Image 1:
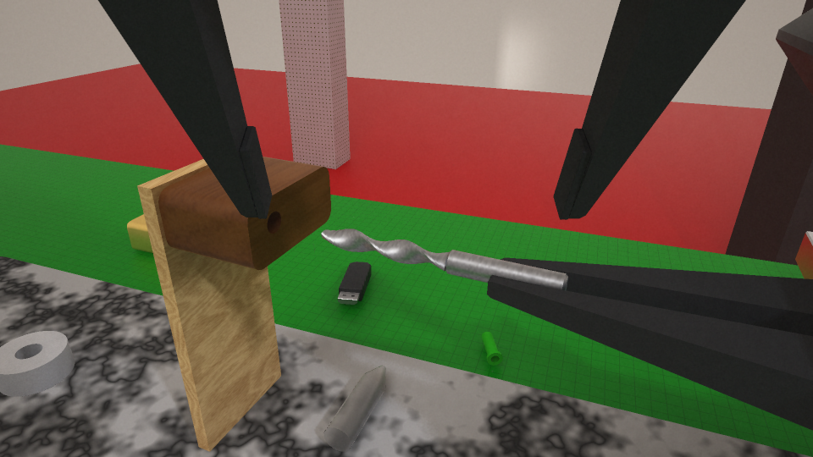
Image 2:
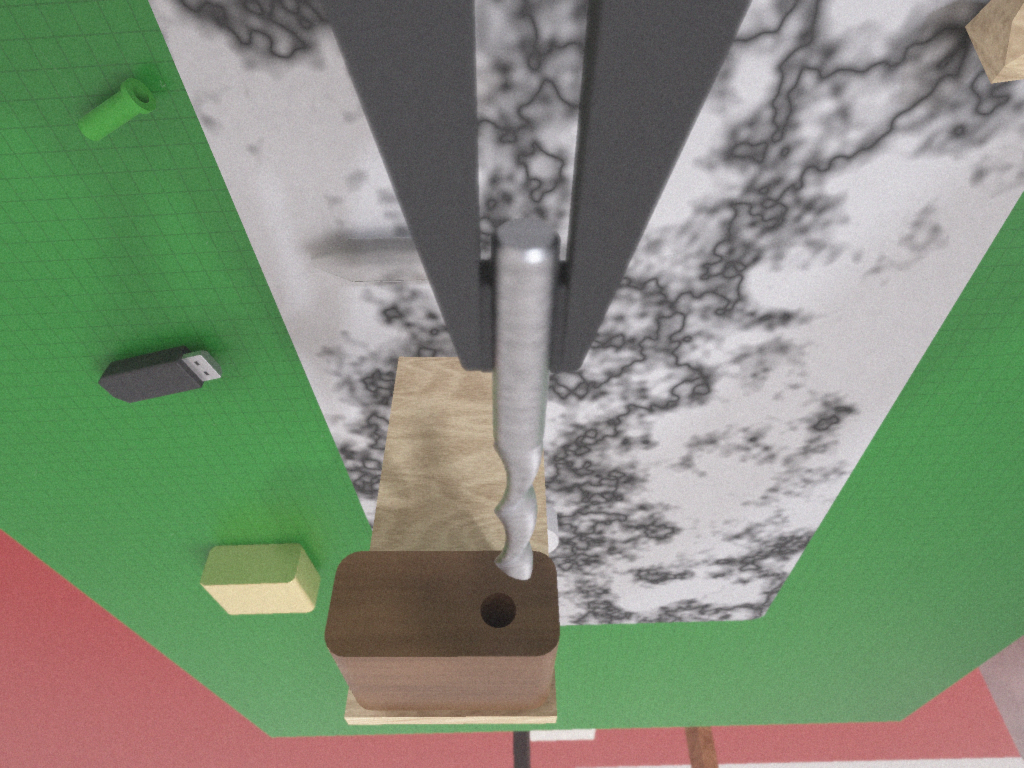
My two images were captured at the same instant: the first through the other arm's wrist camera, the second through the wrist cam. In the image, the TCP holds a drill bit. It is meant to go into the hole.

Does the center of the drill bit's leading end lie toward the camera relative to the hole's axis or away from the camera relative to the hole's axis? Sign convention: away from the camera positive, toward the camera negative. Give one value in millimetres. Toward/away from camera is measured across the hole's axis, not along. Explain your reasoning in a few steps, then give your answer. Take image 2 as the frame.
Image 2: leading end at [513, 568], hole at [498, 610]
Image 1: leading end at [326, 234], hole at [274, 222]
Let g be the gap along the axis, d the offset away from image 2's camera, and s the offset to the right in image 2
s ≈ 3.2 mm
In image 2 it looks 8.2 mm out along the axis: 0.38 g + 0.92 d - 0.02 s = 8.2
In image 1 it looks 18.7 mm out along the axis: 0.82 g + 0.28 d - 0.5 s = 18.7
Solving: g = 25.3 mm, d = -1.4 mm
=> -1.4
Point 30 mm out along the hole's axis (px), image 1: [343, 237]
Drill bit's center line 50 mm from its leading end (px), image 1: [460, 263]
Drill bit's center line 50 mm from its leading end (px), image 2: [519, 419]
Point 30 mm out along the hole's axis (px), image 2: [498, 550]
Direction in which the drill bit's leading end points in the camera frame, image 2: [-0.02, 0.67, 0.74]
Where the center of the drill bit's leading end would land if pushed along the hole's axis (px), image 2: [511, 616]
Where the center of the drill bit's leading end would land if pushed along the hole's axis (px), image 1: [268, 221]
